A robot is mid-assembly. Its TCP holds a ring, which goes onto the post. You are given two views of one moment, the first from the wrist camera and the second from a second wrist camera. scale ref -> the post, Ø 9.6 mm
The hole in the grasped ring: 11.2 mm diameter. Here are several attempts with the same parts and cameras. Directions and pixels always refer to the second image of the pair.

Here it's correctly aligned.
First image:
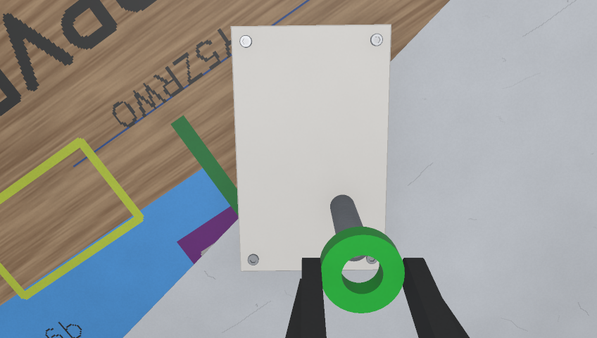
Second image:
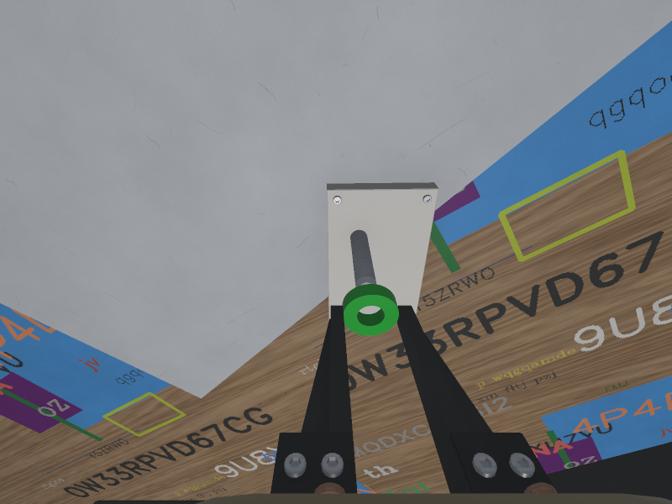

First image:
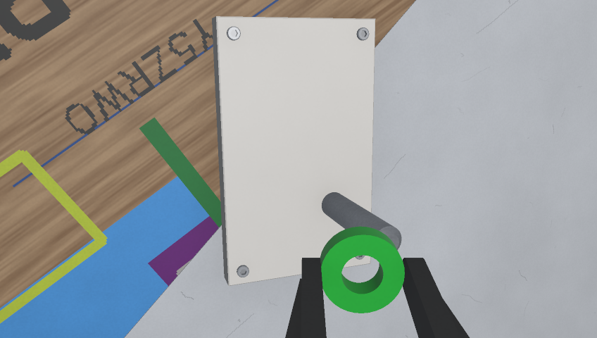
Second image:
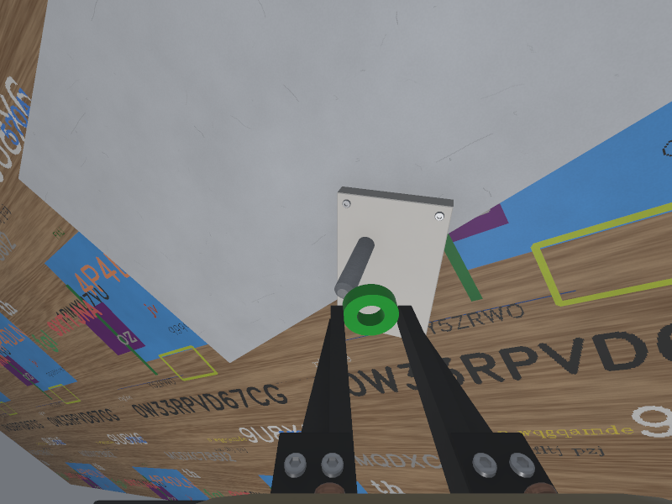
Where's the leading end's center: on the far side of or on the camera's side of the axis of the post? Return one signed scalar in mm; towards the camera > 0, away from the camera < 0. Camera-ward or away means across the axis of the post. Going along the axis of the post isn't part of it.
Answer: 5.6
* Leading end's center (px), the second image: (369, 304)
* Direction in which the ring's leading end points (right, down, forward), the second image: [0.00, -0.53, 0.85]
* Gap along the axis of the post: 5.7 mm

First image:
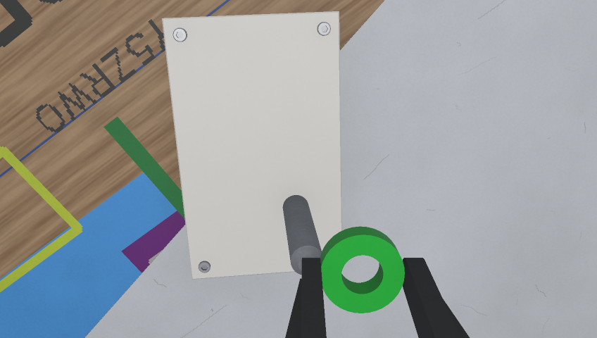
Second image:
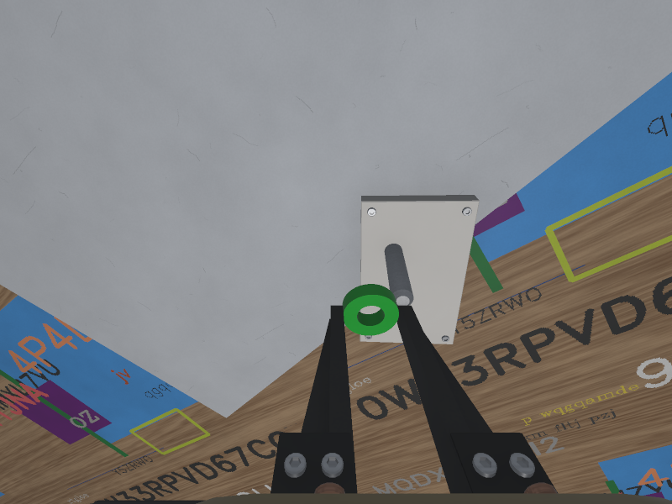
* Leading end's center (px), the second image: (369, 304)
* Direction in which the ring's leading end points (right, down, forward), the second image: [0.00, -0.53, 0.85]
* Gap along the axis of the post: 2.6 mm

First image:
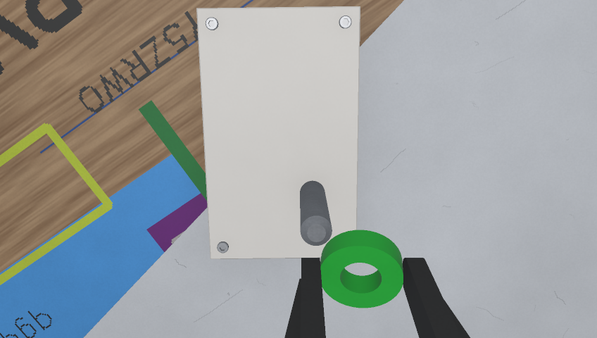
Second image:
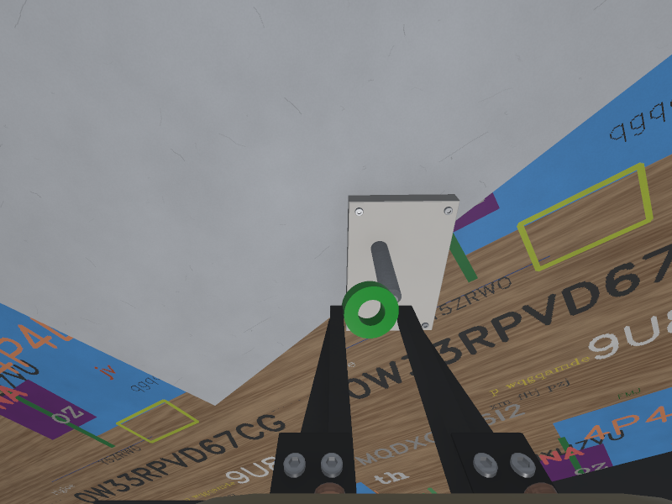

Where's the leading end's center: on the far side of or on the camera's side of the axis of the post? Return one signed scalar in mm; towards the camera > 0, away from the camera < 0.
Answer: 7.5
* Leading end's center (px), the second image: (367, 306)
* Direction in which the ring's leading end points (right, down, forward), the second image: [-0.13, -0.23, 0.97]
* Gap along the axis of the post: 9.3 mm

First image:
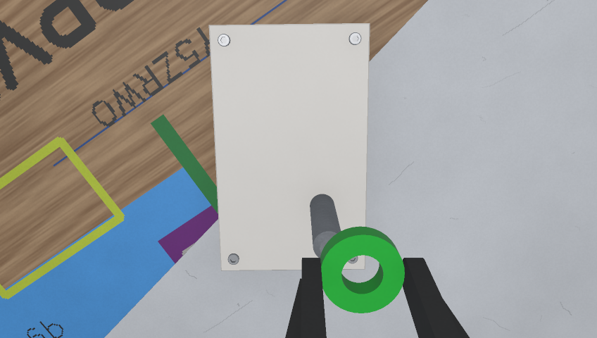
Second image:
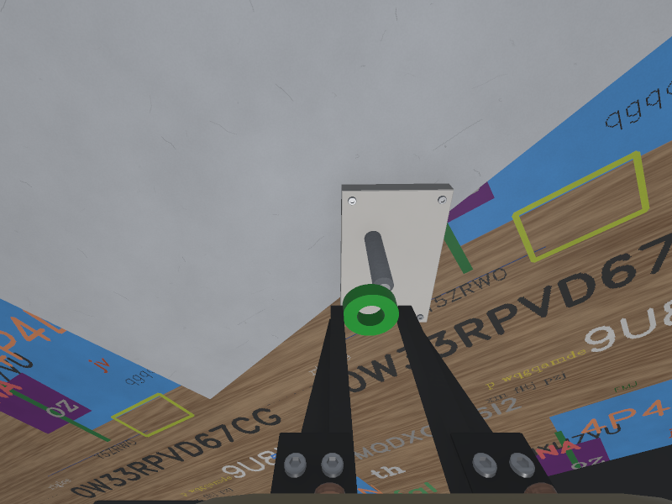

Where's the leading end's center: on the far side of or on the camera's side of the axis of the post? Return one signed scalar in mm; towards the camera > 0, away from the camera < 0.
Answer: 2.1
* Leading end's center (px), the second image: (369, 304)
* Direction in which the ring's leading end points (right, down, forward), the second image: [0.00, -0.53, 0.85]
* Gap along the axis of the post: 10.9 mm
